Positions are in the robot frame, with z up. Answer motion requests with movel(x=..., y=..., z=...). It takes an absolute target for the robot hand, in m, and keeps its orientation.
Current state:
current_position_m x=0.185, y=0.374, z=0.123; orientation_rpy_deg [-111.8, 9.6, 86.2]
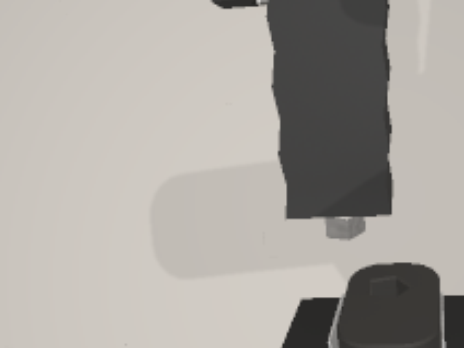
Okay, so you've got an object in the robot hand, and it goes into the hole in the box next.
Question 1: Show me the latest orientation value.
[-111.8, 9.6, 86.2]
